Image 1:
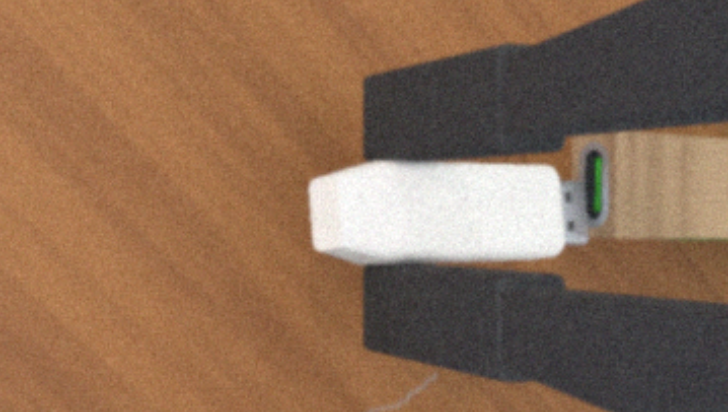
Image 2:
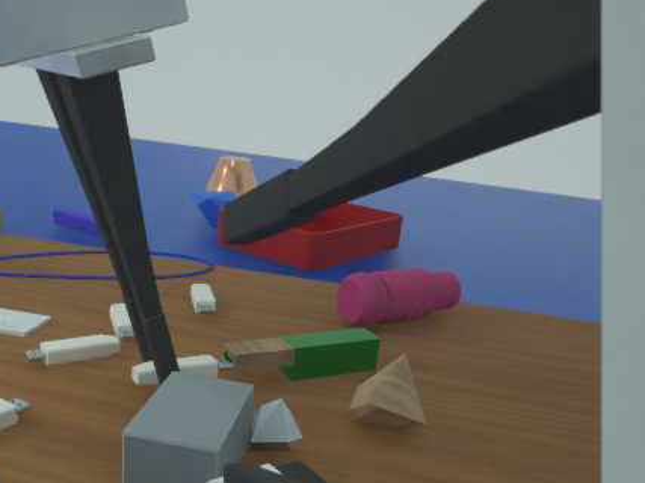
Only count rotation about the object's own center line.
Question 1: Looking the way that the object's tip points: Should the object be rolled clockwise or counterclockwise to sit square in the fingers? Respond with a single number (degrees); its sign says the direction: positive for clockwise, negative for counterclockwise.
7
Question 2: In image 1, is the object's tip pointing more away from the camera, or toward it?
away
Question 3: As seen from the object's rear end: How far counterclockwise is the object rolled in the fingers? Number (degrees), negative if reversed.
7
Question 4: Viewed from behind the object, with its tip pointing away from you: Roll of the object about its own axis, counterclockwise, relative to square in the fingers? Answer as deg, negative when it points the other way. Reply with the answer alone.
7
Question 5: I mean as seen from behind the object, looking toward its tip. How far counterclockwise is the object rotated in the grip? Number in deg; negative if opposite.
7
